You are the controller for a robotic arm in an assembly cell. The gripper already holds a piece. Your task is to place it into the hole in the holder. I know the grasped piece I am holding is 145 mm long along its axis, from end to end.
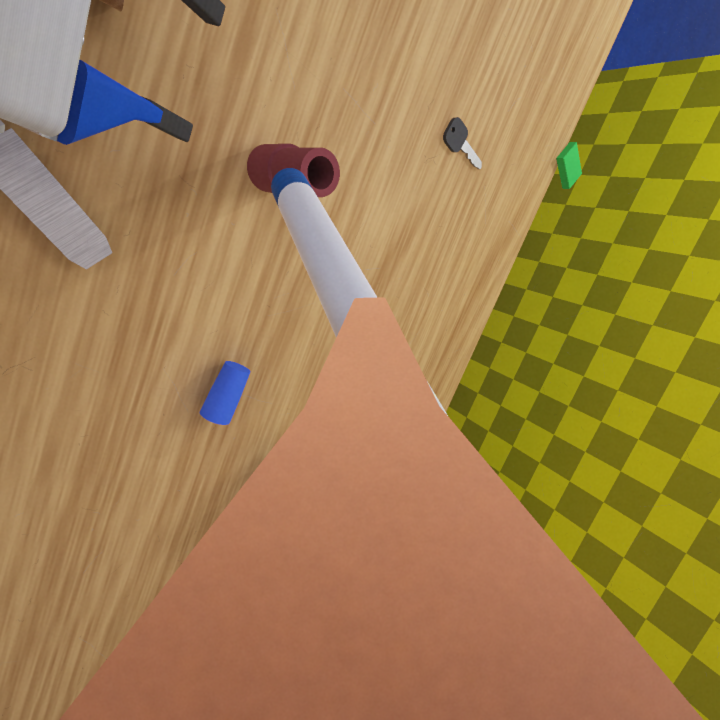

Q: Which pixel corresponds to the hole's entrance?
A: [320, 173]

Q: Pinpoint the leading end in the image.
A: [289, 185]

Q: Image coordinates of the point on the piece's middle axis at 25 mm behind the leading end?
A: [303, 214]

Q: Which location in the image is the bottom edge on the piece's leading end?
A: [287, 201]

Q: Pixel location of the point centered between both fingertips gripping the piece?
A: [370, 345]

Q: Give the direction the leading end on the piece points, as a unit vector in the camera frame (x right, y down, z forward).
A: [-0.33, -0.69, 0.64]

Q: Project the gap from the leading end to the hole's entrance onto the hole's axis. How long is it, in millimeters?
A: 31 mm

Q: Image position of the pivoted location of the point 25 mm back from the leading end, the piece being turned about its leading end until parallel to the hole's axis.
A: [320, 190]

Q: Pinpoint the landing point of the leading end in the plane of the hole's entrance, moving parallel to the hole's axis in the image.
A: [258, 181]

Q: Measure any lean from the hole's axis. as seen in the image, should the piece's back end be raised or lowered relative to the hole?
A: it should be raised.

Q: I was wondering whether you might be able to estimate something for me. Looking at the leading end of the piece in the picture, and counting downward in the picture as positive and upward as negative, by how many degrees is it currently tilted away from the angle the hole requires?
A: -21°

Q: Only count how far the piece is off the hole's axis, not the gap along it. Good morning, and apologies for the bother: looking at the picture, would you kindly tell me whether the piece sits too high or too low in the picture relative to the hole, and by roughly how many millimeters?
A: Too low, by 7 mm

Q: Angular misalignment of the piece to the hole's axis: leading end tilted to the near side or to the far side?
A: far side

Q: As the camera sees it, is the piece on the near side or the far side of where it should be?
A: the near side

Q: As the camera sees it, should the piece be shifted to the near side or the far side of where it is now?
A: the far side
